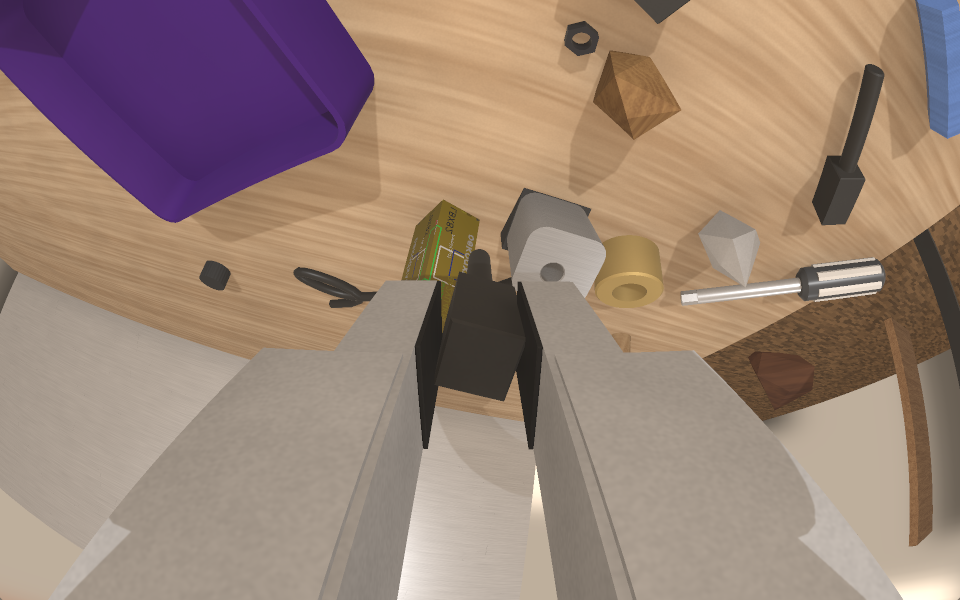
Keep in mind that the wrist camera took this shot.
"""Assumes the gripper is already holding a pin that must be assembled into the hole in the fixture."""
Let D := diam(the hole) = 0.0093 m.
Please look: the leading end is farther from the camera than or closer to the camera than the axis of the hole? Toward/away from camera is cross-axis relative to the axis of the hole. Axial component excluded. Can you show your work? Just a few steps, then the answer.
Leading end at x=479, y=259, hole at x=552, y=273
Gap along the axis ≈ 3.7 mm
Pushed straight in, it lands at x=479, y=254
Its miss has a component of 29.7 px closer to the camera
Scale that way ≈ 2.23 px/mm
Offset = 29.7 / 2.23 = 13.3 mm
Final answer: Closer

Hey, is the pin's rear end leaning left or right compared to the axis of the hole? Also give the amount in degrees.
Right, 3°

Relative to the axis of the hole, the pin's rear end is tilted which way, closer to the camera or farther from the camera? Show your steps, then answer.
If it were straight, the pin would be seen about 30° from end-on
It's seen about 14° from end-on
Its rear end leans 30 - 14 = 16° closer to the camera, so its leading end points farther from the camera
Final answer: Closer

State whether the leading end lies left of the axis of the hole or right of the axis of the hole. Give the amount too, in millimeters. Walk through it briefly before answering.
Leading end at x=479, y=259, hole at x=552, y=273
Gap along the axis ≈ 3.7 mm
Pushed straight in, it lands at x=479, y=254
Its miss has a component of 69.6 px left
Scale that way ≈ 2.61 px/mm
Offset = 69.6 / 2.61 = 26.7 mm
Final answer: Left, 26.7 mm

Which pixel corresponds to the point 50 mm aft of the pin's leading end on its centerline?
x=479, y=306

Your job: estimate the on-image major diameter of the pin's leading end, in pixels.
18 px

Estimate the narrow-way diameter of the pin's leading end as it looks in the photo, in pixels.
18 px

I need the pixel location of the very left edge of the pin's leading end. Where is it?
x=470, y=260

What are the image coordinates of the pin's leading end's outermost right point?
x=488, y=257

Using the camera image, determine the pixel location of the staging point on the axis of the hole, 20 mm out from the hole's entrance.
x=560, y=303

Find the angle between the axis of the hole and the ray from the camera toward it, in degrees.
34°

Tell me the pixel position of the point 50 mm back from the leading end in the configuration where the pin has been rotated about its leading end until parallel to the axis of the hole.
x=478, y=353
